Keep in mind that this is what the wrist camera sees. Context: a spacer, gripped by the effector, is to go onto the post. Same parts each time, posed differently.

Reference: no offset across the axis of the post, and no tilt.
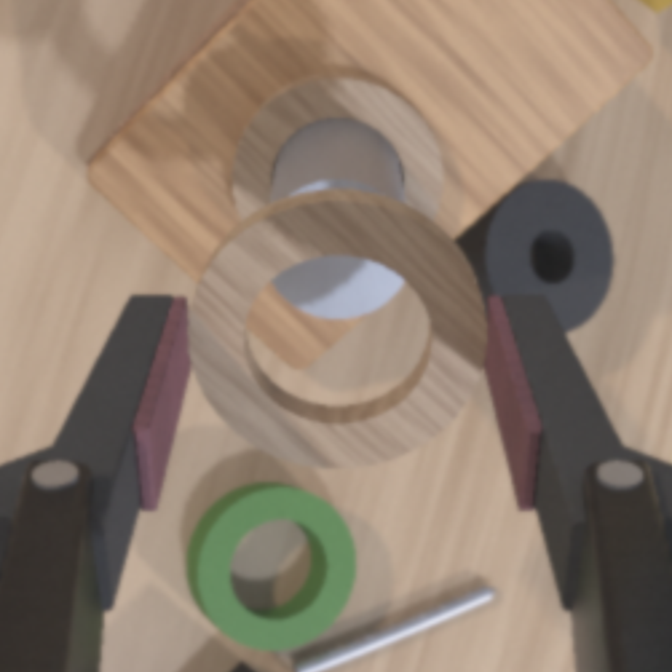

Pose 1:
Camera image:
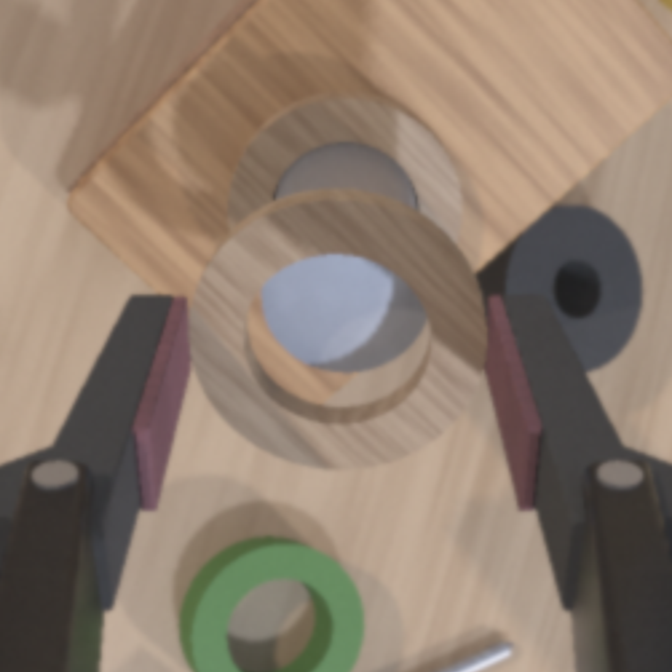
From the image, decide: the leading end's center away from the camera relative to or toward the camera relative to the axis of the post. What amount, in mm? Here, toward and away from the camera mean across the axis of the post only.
away, 2 mm

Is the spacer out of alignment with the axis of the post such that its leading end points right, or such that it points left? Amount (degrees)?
right, 3°

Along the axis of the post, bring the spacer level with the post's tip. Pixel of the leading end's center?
(338,309)

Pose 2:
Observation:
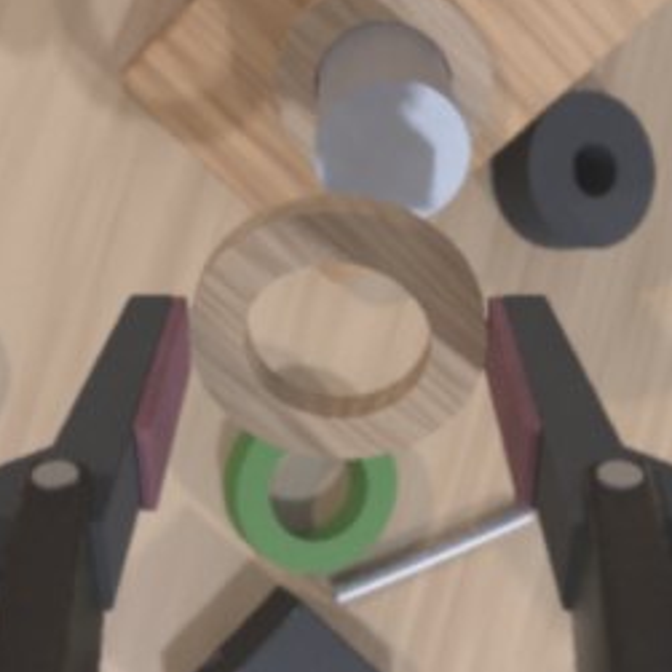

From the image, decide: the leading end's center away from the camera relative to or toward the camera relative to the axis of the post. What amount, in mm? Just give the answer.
away, 14 mm

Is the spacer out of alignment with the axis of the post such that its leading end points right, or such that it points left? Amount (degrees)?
right, 3°

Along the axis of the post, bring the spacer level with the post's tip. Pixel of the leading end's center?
(338,238)

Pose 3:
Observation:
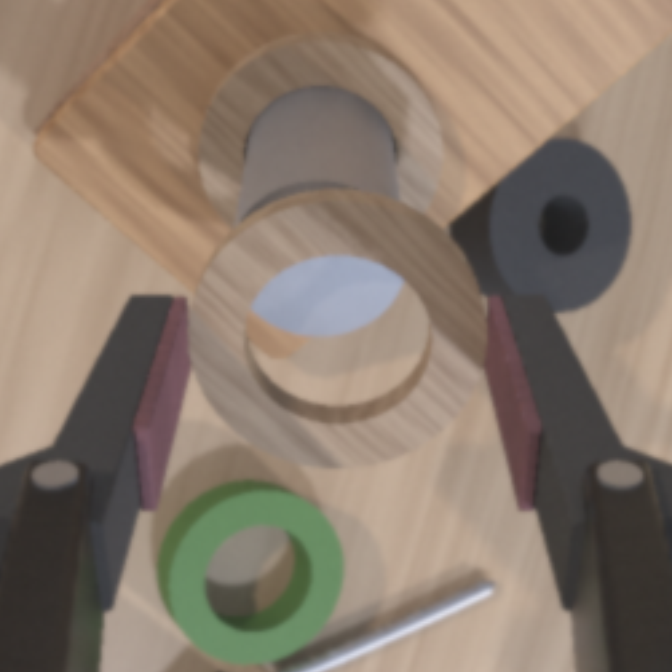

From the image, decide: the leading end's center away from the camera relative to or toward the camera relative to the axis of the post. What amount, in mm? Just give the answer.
away, 9 mm

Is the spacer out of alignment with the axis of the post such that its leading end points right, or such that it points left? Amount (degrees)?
0°

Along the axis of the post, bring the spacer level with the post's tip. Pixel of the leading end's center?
(337,317)

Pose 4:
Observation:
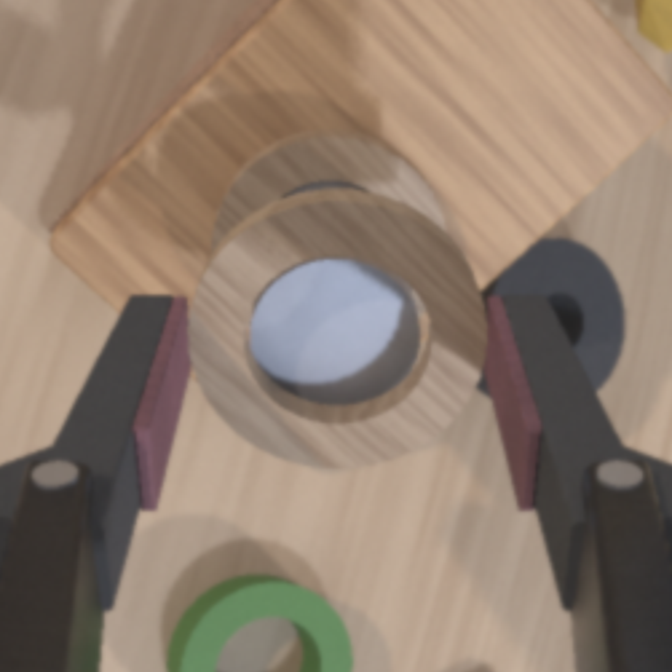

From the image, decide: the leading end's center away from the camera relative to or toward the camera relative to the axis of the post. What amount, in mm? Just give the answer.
toward, 3 mm

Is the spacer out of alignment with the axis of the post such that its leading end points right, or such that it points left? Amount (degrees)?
right, 2°

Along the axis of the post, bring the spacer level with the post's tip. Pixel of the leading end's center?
(337,317)

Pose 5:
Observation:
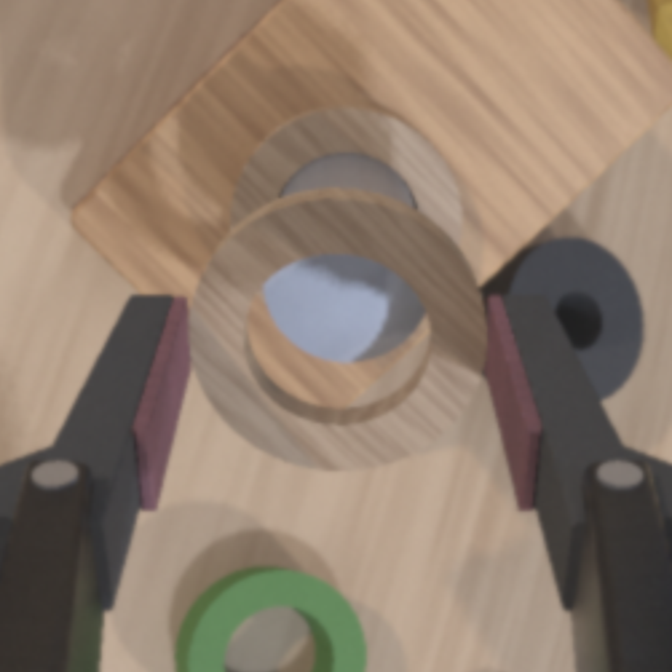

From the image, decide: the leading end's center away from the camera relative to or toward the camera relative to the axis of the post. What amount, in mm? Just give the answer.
away, 5 mm

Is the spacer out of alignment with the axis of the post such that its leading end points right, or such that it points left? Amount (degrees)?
right, 3°

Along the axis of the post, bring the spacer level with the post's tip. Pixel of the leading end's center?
(338,312)

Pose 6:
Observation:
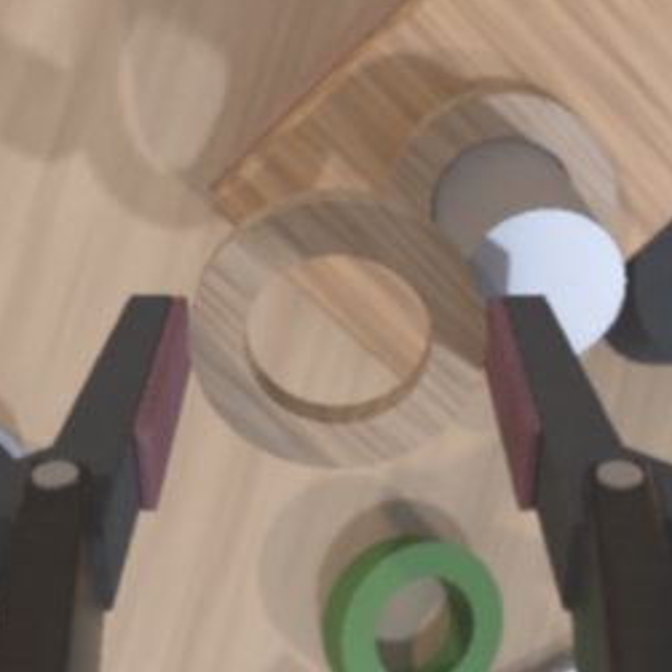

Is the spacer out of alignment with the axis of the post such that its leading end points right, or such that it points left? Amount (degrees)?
right, 2°

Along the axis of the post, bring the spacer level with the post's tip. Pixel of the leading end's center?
(336,311)

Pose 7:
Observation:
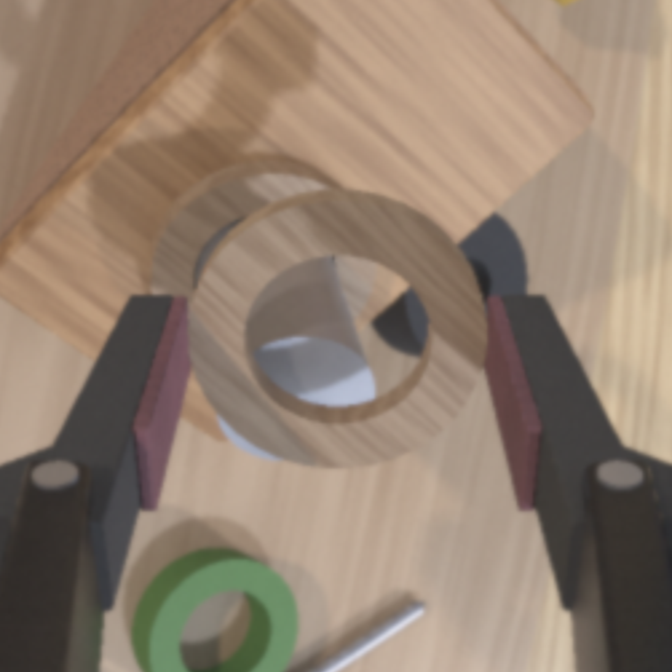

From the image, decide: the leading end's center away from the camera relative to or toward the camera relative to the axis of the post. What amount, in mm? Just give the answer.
toward, 17 mm

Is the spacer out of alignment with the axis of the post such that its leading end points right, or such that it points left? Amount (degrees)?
right, 8°

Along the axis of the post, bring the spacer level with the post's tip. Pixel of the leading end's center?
(330,302)
